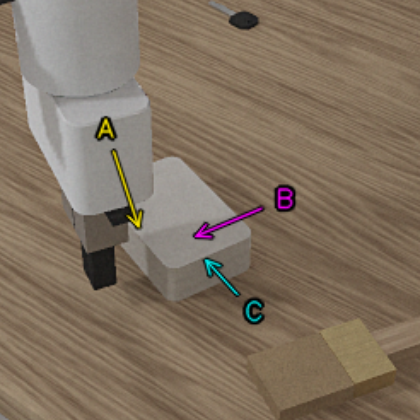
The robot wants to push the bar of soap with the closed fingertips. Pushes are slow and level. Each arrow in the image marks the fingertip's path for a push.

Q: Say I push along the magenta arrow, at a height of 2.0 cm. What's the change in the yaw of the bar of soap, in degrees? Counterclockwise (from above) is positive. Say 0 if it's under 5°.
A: -26
